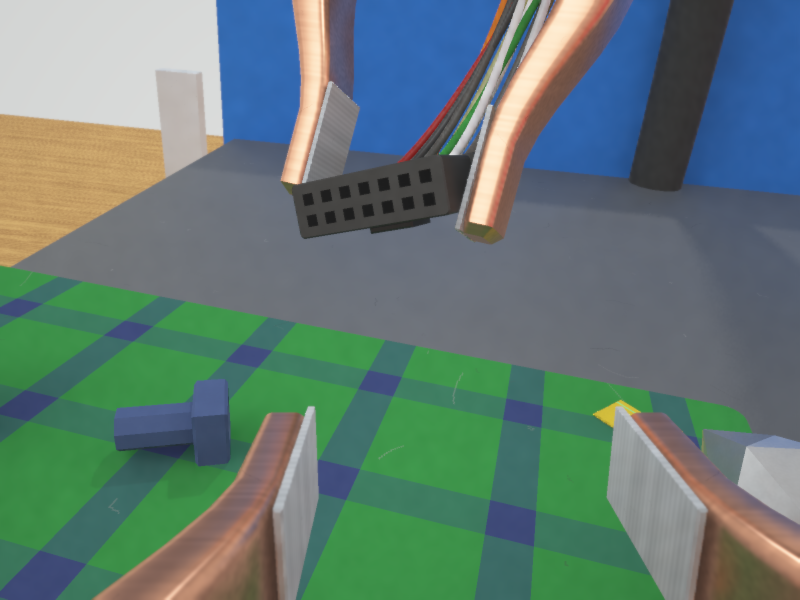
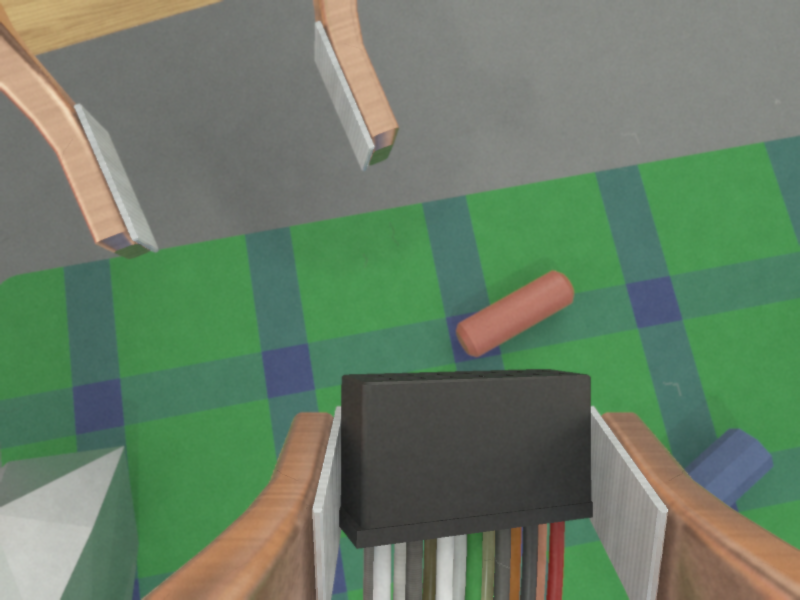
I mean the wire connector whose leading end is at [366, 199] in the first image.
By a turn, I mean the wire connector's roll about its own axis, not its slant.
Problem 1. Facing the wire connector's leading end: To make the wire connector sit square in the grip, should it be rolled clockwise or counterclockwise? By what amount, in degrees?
clockwise, 20.4°
